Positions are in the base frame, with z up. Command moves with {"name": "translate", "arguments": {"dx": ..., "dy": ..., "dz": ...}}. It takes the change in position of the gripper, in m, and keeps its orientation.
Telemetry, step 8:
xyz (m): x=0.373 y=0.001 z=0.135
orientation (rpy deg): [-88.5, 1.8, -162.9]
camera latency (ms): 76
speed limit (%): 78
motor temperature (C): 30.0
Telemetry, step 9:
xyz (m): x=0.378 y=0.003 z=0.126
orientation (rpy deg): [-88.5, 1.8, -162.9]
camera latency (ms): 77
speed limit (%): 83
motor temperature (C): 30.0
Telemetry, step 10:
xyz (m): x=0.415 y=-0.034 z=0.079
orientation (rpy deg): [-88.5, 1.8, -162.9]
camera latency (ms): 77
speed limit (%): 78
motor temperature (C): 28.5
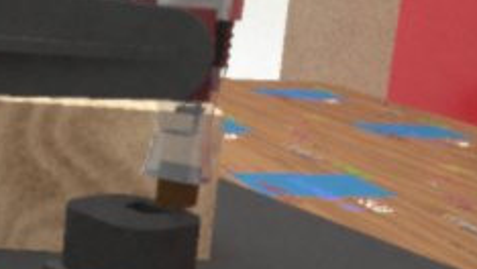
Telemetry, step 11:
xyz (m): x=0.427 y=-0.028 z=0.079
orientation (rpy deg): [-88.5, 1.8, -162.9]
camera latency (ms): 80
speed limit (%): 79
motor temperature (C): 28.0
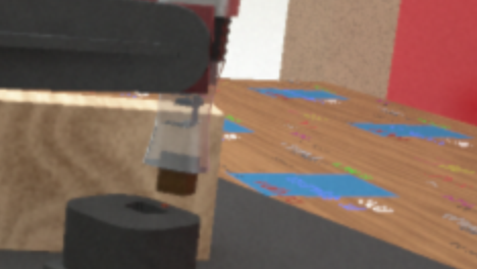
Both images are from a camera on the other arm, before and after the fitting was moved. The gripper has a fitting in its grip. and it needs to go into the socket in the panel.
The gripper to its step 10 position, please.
{"name": "translate", "arguments": {"dx": -0.012, "dy": -0.006, "dz": 0.000}}
